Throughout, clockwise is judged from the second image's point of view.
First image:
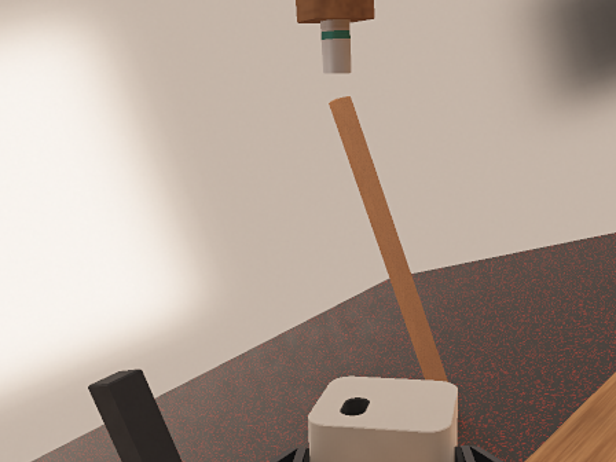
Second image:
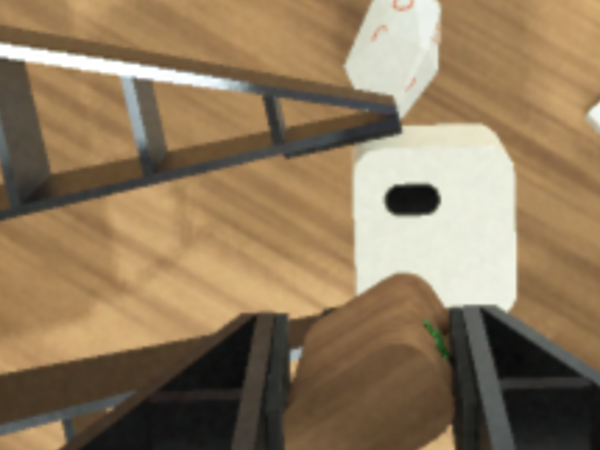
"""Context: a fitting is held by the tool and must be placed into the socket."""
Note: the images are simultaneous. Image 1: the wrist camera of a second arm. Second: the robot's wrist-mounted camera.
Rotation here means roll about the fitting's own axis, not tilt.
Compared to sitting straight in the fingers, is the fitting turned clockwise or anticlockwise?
Anticlockwise
